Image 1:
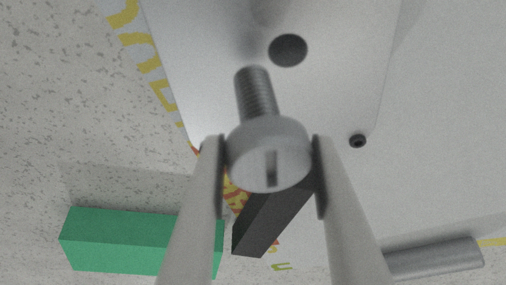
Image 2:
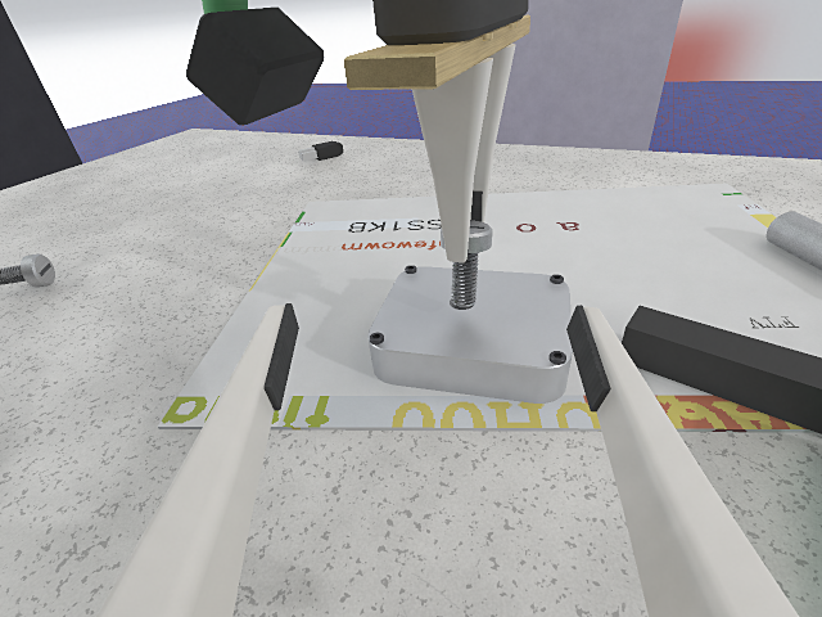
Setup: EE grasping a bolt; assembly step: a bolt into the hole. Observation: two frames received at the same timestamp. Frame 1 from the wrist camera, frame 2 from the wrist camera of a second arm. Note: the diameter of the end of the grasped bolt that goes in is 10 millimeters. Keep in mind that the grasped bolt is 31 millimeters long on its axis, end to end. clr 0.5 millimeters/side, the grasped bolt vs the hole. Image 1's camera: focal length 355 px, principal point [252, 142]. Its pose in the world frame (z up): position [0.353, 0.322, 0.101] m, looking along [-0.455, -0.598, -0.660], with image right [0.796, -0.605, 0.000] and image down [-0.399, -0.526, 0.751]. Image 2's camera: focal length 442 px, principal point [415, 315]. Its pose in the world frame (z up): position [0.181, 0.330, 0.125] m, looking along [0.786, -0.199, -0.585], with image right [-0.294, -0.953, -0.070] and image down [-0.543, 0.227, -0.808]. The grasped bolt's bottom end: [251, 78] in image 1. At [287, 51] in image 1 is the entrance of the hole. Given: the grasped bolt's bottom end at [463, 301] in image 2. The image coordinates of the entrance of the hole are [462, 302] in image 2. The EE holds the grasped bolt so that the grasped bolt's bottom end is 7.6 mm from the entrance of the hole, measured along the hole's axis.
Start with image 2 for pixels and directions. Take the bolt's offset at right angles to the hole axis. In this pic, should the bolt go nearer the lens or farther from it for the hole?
Farther
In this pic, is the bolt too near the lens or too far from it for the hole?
Too near
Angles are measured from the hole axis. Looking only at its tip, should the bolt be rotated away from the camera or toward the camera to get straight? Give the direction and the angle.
Away from the camera, 8°
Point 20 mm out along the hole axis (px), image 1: [293, 100]
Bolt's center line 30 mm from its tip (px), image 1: [271, 168]
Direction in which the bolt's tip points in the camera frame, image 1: [-0.14, -0.74, 0.65]
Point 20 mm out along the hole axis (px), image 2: [461, 261]
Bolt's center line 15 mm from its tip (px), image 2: [465, 266]
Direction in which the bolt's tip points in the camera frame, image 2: [0.02, 0.88, 0.47]
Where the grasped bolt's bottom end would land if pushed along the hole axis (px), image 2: [463, 316]
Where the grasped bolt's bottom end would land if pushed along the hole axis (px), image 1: [251, 61]
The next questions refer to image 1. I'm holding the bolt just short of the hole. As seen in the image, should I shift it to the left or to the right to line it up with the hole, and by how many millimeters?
To the right, 10.2 mm
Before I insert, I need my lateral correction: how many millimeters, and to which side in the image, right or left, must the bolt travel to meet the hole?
10.2 mm, right
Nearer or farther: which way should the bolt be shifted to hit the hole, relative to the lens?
Nearer
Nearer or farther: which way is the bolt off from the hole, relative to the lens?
Farther
